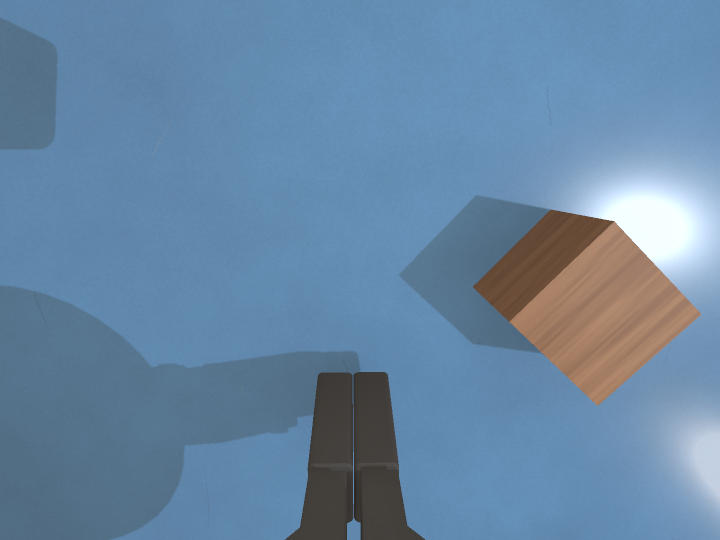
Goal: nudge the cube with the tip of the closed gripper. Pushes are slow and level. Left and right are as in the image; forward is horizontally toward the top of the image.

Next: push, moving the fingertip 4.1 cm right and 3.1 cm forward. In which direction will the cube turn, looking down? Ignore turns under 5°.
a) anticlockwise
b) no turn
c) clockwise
c

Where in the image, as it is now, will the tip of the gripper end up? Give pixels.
[503, 293]

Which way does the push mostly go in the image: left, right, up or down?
right

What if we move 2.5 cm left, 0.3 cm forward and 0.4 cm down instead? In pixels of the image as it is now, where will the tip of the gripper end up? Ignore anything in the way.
[266, 384]
